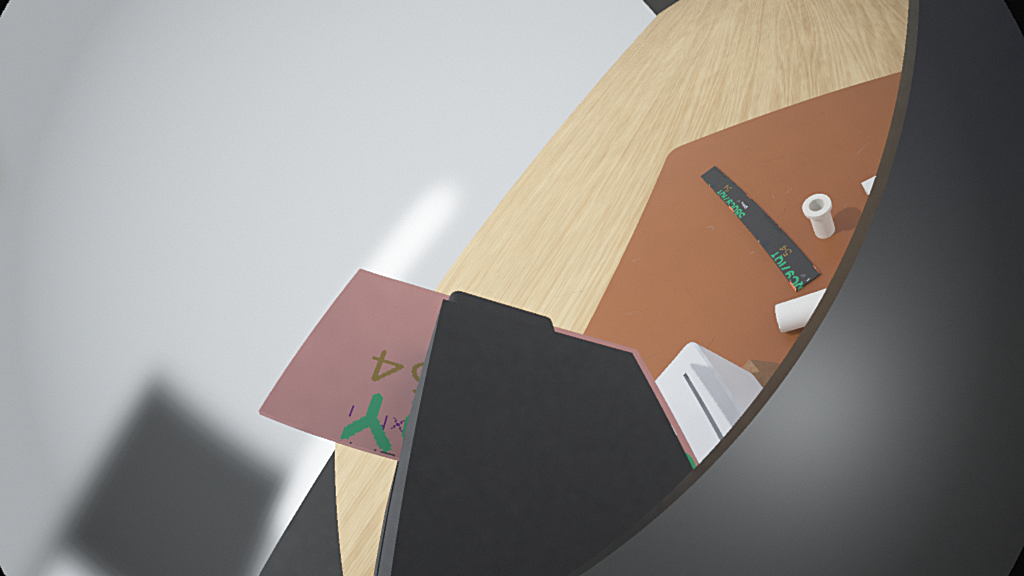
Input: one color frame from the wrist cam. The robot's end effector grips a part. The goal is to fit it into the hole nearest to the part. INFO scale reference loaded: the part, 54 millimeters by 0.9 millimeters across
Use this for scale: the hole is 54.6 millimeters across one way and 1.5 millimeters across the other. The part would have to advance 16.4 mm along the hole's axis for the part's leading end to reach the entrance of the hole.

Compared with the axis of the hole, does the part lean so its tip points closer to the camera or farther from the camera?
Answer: closer
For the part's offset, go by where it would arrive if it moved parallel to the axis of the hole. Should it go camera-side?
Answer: Yes.
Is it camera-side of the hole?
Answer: No.
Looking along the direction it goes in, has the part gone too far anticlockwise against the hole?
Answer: Yes
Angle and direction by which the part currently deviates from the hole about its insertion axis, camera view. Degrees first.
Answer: 2.1° counterclockwise
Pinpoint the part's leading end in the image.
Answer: [669, 409]
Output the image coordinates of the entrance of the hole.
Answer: [720, 436]
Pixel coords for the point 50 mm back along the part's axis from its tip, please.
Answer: [484, 369]
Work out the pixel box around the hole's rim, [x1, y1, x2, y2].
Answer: [683, 373, 763, 518]
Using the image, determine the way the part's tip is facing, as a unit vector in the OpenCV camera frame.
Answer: [0.94, 0.29, 0.19]
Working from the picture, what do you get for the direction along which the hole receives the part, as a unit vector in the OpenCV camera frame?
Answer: [0.88, 0.40, 0.25]
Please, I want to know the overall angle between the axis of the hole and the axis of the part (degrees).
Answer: 7.8°
